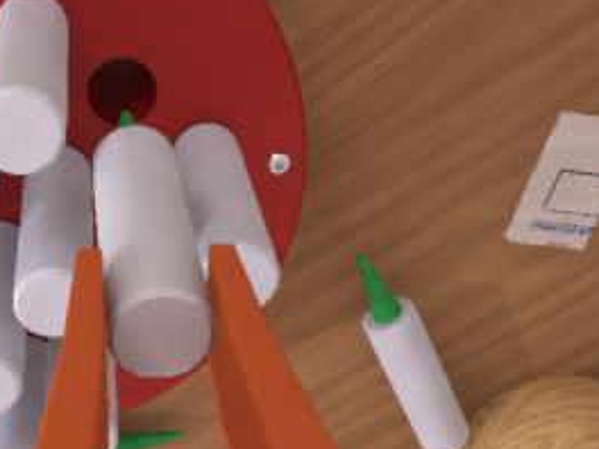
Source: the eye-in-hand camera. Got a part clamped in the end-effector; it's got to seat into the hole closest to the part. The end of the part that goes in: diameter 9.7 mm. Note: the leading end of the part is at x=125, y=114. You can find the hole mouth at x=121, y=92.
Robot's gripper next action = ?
It's lined up and straight, so slide it straight in.
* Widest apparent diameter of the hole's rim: 71 px
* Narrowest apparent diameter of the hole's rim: 68 px
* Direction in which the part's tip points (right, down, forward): [-0.03, -0.60, 0.80]
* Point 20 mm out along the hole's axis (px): x=125, y=125
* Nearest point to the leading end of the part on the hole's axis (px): x=125, y=124
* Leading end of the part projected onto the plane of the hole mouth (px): x=122, y=83
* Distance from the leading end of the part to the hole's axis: 2.2 mm
